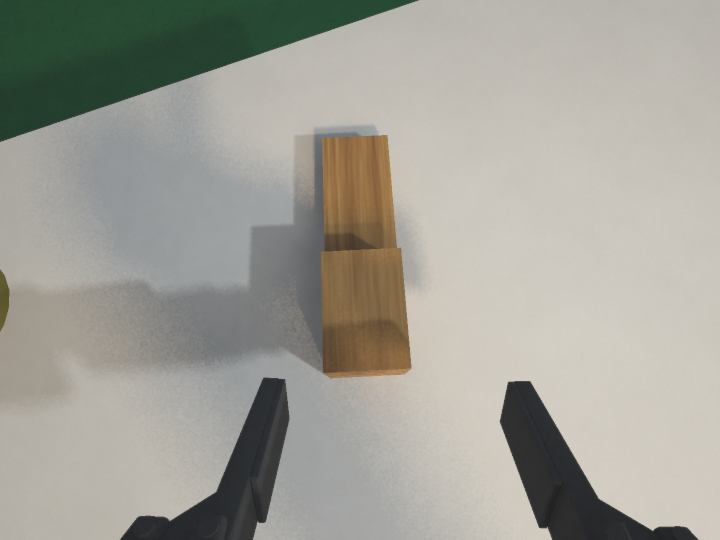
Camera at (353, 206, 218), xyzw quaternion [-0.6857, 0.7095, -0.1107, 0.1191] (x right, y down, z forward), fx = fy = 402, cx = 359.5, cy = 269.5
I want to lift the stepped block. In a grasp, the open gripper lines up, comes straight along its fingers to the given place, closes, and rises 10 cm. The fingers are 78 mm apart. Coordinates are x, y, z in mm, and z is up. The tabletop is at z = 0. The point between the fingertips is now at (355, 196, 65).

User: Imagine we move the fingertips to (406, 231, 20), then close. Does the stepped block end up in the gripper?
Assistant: No.
